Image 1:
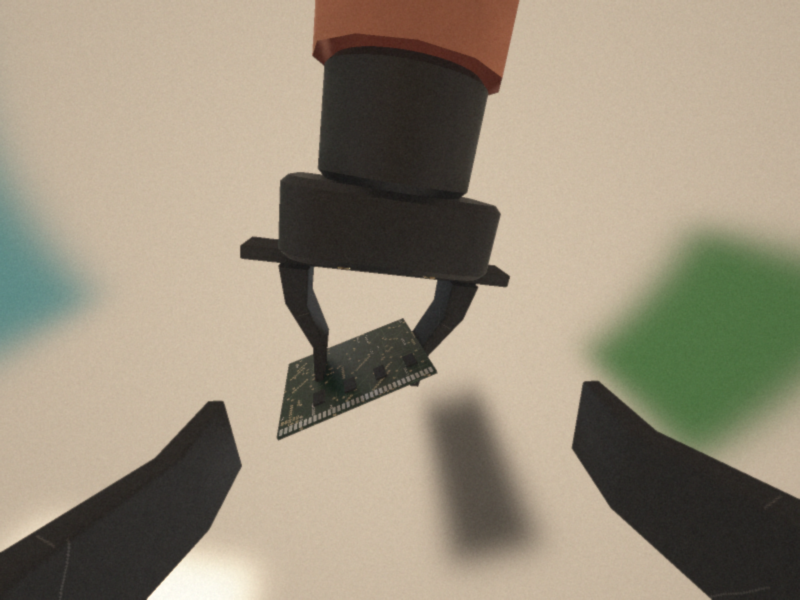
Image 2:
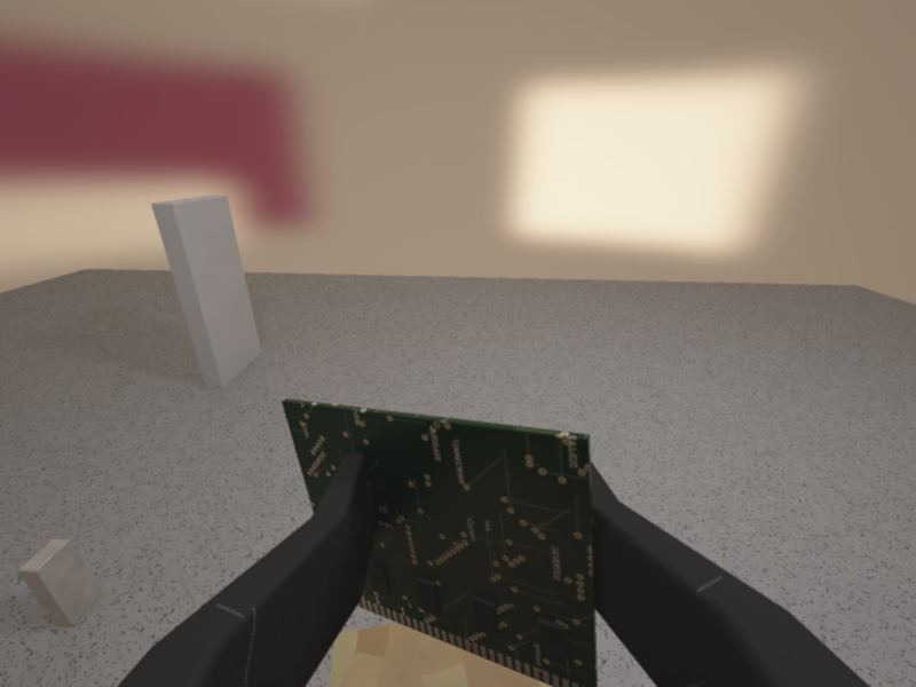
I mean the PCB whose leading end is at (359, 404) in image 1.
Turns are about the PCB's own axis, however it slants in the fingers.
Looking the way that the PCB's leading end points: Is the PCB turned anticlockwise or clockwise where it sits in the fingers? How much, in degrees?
27° clockwise

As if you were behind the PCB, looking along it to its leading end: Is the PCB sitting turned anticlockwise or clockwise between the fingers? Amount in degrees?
27° clockwise

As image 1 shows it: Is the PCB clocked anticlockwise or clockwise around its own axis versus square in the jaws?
Anticlockwise

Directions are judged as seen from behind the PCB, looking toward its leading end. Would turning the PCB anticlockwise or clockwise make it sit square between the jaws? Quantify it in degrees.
27° anticlockwise
